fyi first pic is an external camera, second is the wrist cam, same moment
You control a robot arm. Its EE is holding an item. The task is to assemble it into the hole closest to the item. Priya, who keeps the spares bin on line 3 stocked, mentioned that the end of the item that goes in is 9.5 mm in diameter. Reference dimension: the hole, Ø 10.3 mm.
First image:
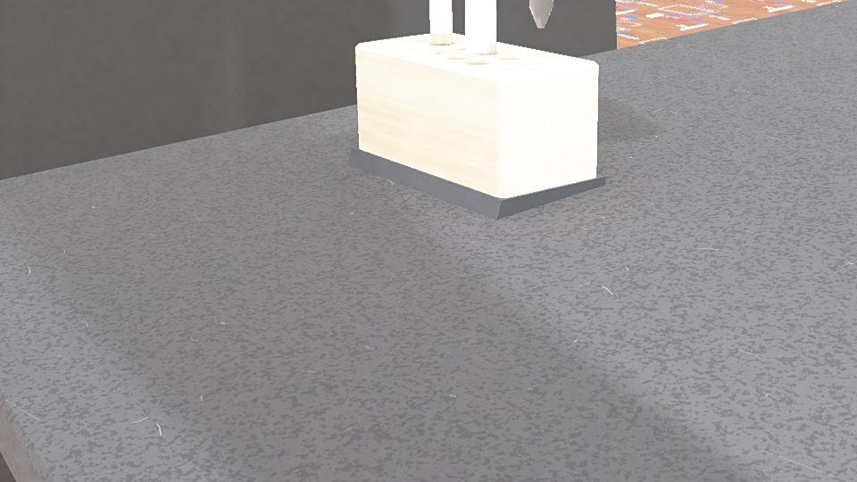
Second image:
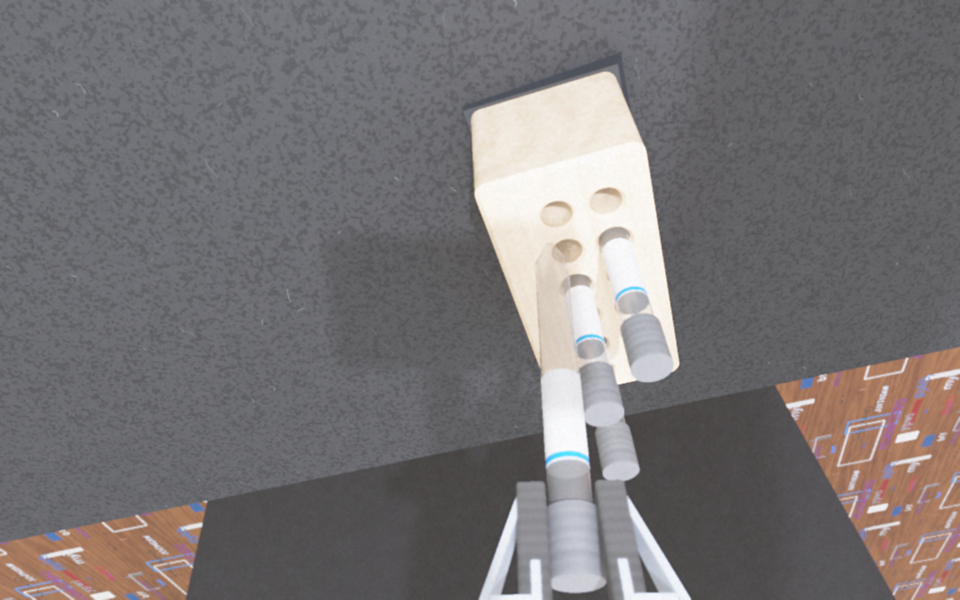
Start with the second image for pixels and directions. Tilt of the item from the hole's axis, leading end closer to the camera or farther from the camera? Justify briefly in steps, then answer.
Leading end at (549, 245)
50 mm back along its center line: (561, 387)
If it were straight, that would be at (572, 375)
The difference has a component of 11.2 px farther from the camera
At about 2.61 px/mm, that's 11.2 / 2.61 = 4.3 mm
Its tail end leans asin(4.3 / 50) = 5° that way, so its leading end points closer to the camera
Final answer: closer
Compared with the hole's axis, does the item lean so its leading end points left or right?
right
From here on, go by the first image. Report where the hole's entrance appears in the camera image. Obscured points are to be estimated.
(532, 62)
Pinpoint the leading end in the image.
(540, 28)
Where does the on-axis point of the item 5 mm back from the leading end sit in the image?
(541, 15)
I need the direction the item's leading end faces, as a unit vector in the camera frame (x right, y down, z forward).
[0.01, 0.98, 0.21]
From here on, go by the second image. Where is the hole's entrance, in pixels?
(556, 216)
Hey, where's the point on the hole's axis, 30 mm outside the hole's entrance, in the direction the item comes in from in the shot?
(569, 280)
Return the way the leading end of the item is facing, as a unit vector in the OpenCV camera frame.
[0.01, -0.75, 0.66]
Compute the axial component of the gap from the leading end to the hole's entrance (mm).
13.7
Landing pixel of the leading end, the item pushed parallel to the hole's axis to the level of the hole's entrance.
(544, 217)
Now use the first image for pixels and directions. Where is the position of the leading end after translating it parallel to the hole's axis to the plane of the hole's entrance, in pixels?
(540, 62)
